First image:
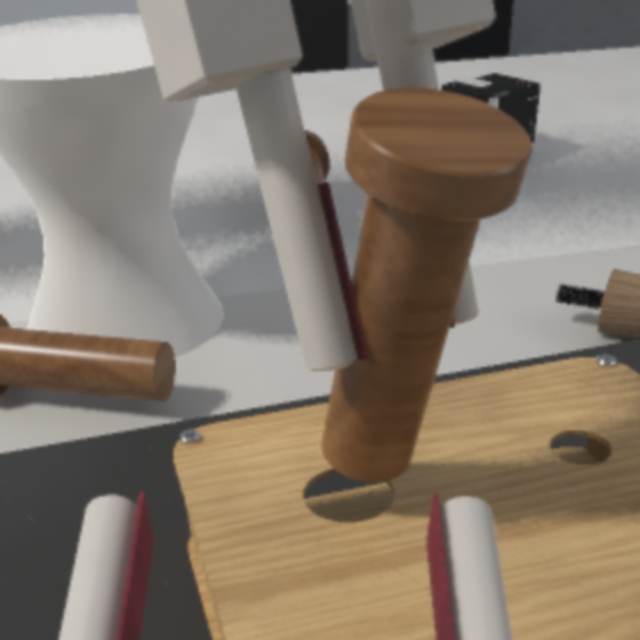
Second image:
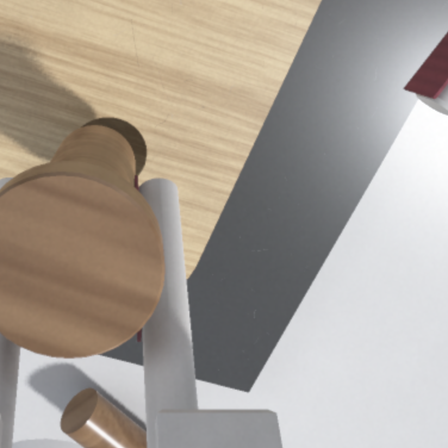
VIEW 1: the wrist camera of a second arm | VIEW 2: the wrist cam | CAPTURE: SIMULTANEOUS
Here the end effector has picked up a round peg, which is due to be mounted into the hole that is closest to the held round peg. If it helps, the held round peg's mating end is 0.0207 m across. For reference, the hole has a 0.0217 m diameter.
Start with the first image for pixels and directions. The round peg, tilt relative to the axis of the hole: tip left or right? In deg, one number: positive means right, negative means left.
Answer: -10
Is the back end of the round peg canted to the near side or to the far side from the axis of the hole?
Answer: near side
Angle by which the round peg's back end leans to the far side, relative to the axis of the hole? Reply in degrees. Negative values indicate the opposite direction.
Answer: -8
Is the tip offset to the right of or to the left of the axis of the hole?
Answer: right
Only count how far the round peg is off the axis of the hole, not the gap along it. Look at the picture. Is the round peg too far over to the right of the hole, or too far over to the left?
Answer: right
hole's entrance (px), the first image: [348, 493]
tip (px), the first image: [366, 449]
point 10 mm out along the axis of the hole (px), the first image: [348, 458]
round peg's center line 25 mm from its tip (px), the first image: [387, 361]
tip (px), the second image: [95, 165]
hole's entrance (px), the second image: [107, 154]
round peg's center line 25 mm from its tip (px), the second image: [88, 189]
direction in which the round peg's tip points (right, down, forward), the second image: [0.05, -0.29, 0.96]
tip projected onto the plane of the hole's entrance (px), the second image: [95, 146]
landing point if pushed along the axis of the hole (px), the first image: [366, 493]
